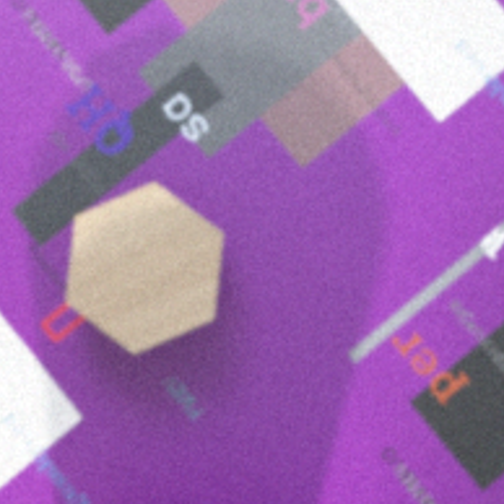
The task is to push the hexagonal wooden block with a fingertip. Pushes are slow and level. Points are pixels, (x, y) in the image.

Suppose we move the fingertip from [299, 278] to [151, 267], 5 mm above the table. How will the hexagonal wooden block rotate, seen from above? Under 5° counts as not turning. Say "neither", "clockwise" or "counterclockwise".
neither
